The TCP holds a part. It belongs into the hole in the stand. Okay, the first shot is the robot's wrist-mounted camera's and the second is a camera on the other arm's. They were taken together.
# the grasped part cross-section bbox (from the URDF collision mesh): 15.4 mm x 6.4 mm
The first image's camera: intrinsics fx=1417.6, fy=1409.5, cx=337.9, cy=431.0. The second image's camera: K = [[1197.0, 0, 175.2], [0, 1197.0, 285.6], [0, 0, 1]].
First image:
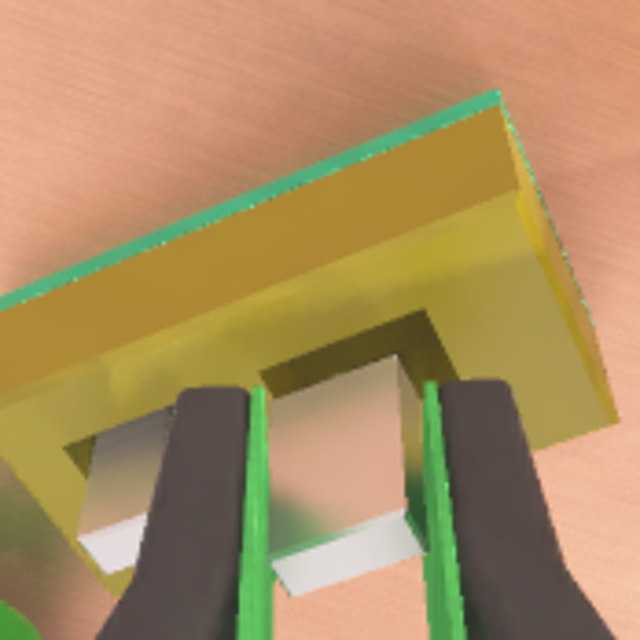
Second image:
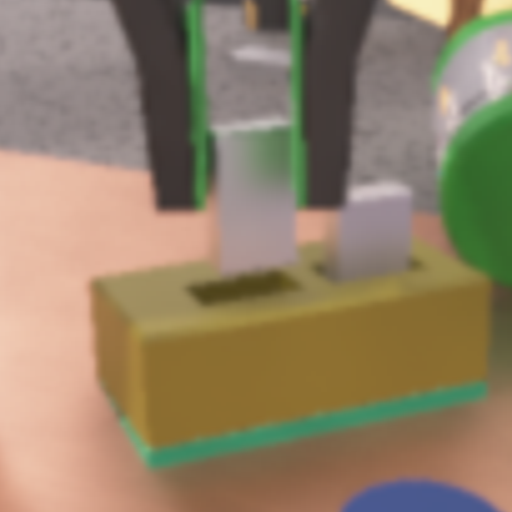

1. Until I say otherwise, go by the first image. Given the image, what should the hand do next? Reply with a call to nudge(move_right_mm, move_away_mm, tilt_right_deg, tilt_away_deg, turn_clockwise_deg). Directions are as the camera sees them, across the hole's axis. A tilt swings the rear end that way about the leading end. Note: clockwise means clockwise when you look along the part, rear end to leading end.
nudge(1.9, 0.9, 0, 0, 0)
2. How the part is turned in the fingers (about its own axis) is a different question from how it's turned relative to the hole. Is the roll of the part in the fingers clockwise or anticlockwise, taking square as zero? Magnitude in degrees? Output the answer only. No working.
23 degrees anticlockwise
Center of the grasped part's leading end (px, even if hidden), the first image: [344, 395]
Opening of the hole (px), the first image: [360, 378]
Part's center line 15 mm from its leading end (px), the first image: [345, 480]
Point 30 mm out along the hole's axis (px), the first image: [368, 554]
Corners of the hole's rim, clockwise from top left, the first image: [257, 371], [423, 307], [462, 384], [301, 443]
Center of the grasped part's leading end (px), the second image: [253, 266]
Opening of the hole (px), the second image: [243, 287]
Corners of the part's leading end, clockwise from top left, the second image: [212, 267], [282, 256], [293, 264], [222, 276]
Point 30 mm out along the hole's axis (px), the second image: [238, 132]
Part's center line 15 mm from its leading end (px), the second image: [251, 189]
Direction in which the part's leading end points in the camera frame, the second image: [0.04, 0.93, 0.35]
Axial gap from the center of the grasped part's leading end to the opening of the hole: 4.5 mm
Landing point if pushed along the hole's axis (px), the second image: [253, 288]
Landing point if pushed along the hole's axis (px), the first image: [343, 372]
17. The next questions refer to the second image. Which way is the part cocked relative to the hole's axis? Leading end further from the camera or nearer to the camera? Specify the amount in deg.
0 degrees
